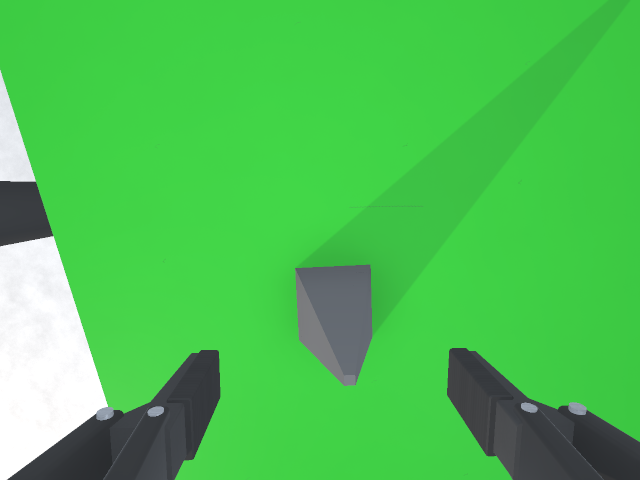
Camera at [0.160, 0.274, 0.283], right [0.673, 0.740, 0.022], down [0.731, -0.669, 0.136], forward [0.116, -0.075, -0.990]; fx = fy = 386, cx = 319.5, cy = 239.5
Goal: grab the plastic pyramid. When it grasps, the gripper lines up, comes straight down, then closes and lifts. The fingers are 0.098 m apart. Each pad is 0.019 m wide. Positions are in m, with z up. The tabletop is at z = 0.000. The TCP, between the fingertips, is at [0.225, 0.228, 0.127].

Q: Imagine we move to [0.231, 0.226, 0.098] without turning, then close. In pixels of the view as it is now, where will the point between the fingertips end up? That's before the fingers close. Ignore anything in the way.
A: [336, 355]

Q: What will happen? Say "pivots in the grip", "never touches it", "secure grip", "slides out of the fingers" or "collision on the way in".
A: secure grip

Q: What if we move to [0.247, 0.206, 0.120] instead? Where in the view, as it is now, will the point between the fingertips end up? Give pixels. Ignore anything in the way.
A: [330, 429]

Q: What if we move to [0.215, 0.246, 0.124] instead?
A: [350, 325]

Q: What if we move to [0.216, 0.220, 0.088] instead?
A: [308, 335]

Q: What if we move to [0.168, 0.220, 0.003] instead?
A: [263, 245]
